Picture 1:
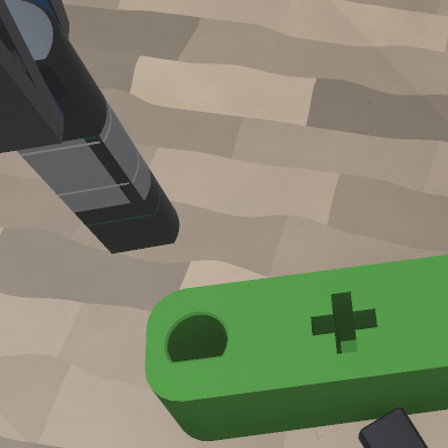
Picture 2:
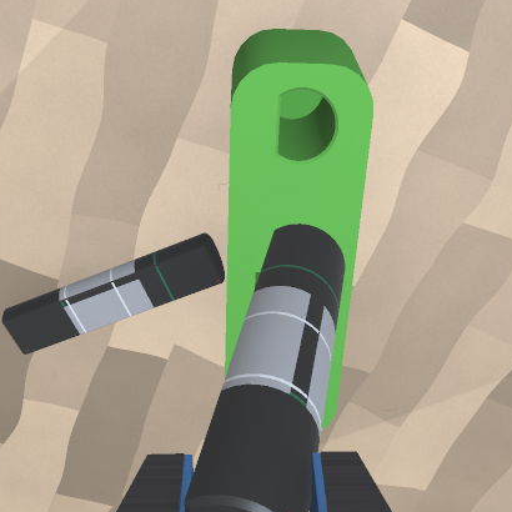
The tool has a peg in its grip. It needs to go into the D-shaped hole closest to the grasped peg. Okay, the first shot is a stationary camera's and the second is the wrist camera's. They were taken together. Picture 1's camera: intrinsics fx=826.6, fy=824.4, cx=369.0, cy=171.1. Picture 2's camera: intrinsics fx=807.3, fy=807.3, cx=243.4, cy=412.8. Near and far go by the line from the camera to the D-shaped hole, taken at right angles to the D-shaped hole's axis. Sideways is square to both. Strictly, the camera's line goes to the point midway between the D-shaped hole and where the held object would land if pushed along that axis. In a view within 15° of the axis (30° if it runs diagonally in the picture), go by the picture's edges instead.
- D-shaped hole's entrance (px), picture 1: x=196, y=341
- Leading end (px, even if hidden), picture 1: x=142, y=230
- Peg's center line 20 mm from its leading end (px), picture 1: x=114, y=192
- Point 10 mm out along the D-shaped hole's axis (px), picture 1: x=188, y=326
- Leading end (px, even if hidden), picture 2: x=300, y=264
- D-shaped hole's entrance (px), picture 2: x=300, y=127
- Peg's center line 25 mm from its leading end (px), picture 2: x=282, y=337
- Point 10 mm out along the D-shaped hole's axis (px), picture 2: x=302, y=140
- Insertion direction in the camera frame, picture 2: [0.00, -0.60, 0.80]
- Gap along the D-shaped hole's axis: 67 mm
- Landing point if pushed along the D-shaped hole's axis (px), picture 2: x=284, y=140
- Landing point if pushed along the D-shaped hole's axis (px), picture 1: x=209, y=351
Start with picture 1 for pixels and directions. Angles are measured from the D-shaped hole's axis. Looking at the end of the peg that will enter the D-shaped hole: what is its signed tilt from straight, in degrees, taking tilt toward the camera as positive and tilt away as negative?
-9°
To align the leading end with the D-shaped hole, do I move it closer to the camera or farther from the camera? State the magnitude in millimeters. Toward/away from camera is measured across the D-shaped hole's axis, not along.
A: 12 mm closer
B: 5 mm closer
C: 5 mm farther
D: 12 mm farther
C
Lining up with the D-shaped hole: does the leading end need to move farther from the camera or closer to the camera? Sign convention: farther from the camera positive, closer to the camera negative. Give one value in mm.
5
